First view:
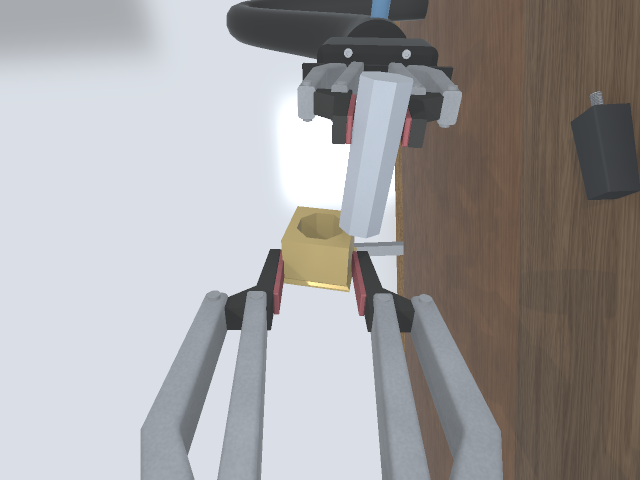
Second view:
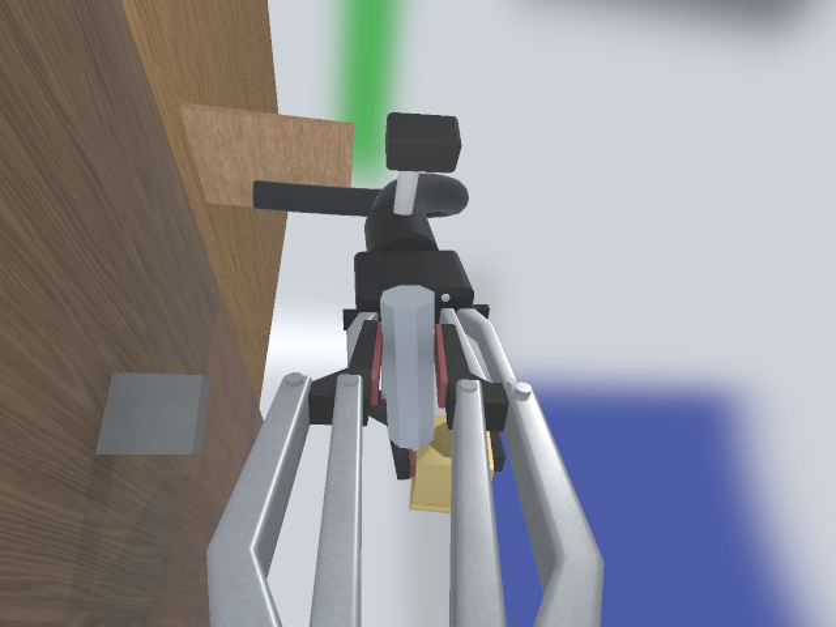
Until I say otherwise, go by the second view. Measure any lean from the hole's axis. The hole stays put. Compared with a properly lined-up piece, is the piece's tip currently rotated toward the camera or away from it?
The tip is rotated 2° away from the camera.
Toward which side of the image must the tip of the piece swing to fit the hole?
Left
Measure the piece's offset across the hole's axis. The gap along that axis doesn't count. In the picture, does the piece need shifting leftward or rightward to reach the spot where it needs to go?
It needs shifting rightward.
